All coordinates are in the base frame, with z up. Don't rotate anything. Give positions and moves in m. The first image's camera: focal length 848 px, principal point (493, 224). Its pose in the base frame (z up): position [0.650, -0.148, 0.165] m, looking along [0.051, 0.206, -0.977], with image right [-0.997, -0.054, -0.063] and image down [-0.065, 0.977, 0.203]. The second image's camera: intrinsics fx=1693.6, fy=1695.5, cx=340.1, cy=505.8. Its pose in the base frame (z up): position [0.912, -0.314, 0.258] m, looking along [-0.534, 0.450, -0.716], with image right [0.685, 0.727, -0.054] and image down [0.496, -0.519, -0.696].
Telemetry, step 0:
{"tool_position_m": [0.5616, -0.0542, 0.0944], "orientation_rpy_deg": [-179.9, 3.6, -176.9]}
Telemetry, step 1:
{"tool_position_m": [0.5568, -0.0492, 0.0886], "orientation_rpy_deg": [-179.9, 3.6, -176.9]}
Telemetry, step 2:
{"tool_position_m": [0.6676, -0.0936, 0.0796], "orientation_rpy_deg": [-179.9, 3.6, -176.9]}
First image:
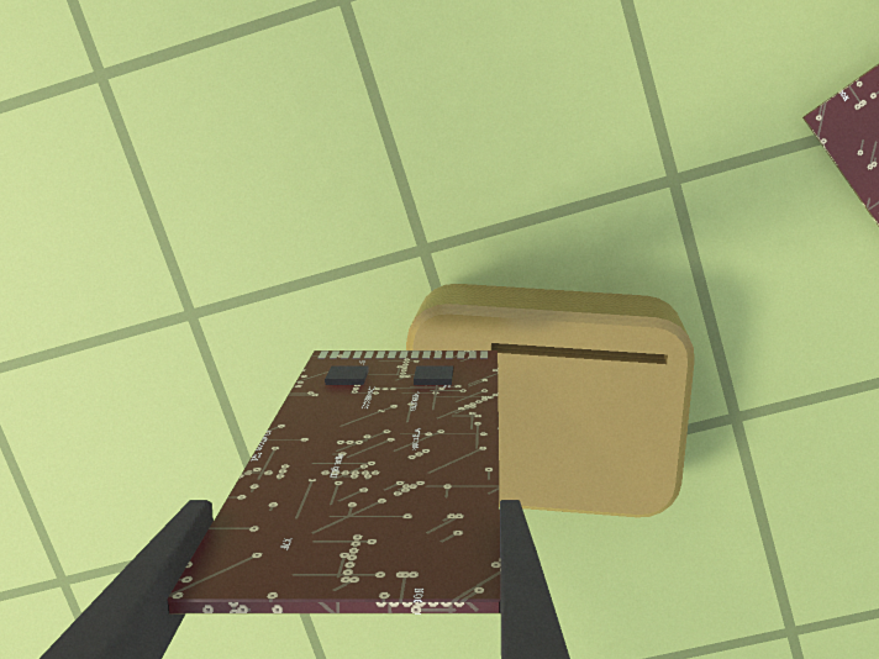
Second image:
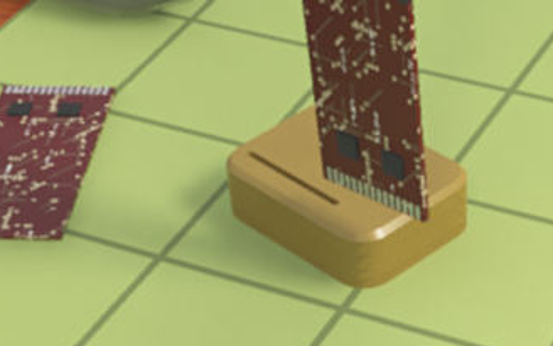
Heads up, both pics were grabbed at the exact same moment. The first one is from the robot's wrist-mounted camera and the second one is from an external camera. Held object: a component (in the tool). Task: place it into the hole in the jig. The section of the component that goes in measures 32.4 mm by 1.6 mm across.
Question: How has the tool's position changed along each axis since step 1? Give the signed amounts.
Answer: [0.1108, -0.0444, -0.0090]
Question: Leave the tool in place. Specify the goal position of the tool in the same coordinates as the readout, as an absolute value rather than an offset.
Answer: [0.6676, -0.0936, 0.0796]
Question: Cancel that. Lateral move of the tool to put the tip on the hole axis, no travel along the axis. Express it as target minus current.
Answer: [-0.0309, 0.0008, 0.0000]
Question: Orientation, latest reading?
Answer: [-179.9, 3.6, -176.9]
